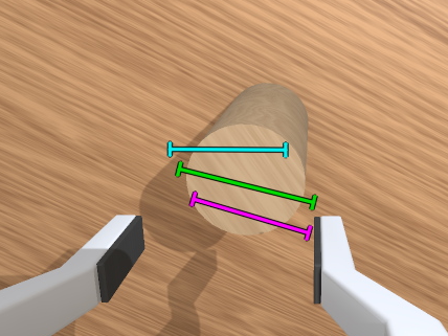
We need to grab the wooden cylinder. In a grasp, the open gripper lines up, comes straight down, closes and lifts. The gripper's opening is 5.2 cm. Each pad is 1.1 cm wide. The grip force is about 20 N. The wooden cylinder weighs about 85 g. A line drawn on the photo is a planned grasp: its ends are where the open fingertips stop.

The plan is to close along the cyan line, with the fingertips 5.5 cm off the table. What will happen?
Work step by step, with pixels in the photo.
Open fingertips: [169, 149] and [285, 149]
Way in: a finger hits the wooden cylinder at [284, 162].
Answer: A finger hits the wooden cylinder on the way in.
